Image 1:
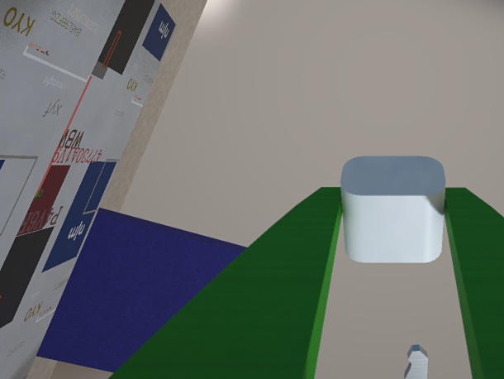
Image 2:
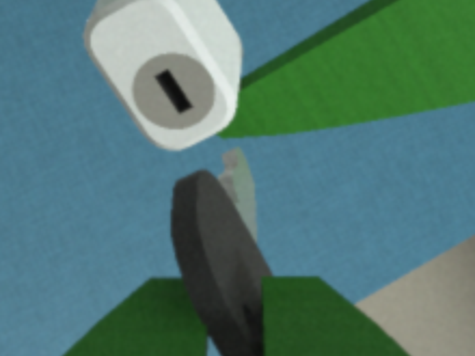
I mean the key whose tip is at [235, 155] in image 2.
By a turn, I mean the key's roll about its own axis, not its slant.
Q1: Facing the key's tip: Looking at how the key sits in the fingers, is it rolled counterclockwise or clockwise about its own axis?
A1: Clockwise
